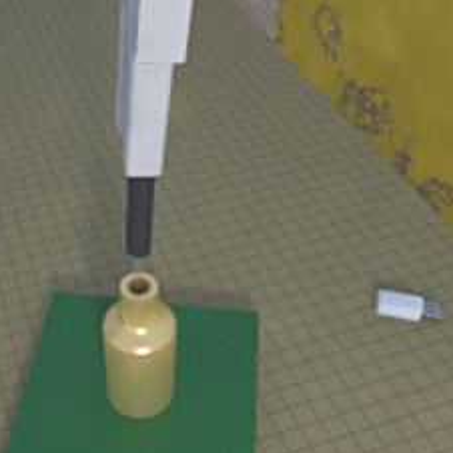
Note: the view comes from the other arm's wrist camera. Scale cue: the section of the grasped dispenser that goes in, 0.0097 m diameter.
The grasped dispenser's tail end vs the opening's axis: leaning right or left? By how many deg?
Right, 2 degrees

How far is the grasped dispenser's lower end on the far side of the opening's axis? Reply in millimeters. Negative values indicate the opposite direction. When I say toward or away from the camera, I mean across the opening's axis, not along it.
-0.1

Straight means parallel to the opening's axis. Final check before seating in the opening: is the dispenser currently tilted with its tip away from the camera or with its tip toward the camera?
It is tilted with its tip 2° toward the camera.

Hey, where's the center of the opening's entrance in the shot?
[139, 286]

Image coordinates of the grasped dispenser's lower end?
[137, 280]

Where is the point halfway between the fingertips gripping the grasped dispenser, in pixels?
[137, 146]

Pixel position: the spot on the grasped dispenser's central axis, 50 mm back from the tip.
[140, 195]

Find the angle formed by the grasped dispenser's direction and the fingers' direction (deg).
2 degrees

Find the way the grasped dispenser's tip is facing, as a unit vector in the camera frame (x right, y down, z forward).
[-0.01, 0.72, 0.69]

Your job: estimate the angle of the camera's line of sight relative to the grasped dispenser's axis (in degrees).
44 degrees

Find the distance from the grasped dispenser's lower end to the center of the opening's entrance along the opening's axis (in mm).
4.5 mm

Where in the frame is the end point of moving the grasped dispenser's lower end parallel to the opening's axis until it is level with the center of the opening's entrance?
[137, 286]

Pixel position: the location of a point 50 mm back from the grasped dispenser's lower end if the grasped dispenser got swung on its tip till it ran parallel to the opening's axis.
[136, 198]
